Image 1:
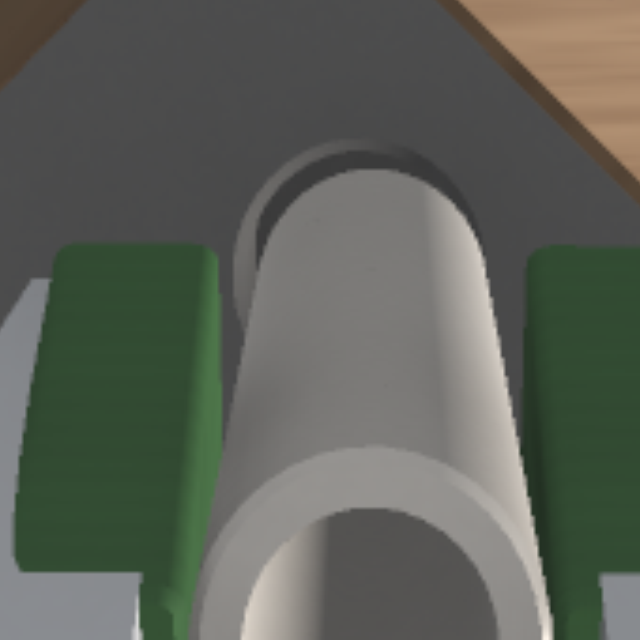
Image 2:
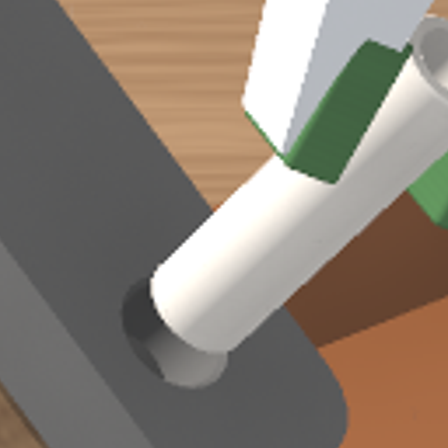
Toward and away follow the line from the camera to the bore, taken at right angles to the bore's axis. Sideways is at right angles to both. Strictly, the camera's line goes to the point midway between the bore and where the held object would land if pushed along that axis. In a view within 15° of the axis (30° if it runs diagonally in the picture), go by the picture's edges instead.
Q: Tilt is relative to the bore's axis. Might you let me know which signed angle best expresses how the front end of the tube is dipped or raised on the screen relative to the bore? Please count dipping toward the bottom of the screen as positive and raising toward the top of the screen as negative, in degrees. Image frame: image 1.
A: -5°
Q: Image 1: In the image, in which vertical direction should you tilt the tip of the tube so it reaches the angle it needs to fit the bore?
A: Down
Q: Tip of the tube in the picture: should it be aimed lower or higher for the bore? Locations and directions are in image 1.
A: lower
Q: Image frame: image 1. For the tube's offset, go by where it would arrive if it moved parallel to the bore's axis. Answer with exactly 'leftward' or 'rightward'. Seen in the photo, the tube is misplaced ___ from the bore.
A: rightward
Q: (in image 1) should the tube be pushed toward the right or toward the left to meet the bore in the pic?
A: toward the left
